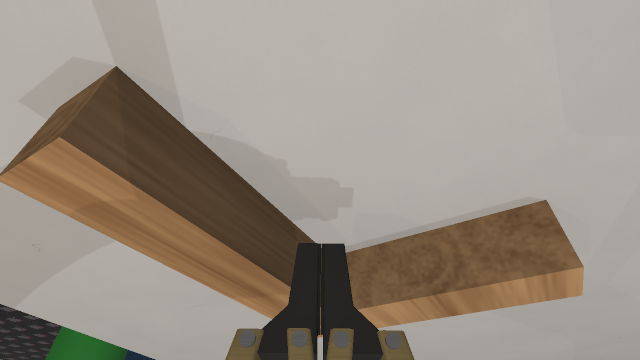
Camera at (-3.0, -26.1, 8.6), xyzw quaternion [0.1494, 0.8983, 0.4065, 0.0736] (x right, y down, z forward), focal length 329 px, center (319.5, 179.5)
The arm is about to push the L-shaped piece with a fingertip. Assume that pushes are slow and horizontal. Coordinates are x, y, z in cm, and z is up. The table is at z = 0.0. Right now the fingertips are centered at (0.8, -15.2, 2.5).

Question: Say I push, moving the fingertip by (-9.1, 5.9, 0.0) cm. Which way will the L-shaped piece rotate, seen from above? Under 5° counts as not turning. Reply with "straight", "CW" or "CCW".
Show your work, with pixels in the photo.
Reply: The push goes from (321, 257) to (560, 287).
In the photo, it goes mostly right.
The center of mass is at (327, 258). Projected to the push's height, it's at (328, 279).
The push's line passes above the center of mass.
Pushing right, above the center of mass, turns it clockwise.
Answer: CW

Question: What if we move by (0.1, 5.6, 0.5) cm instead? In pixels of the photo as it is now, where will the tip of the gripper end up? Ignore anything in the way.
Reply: (355, 318)

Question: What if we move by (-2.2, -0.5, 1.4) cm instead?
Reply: (380, 279)
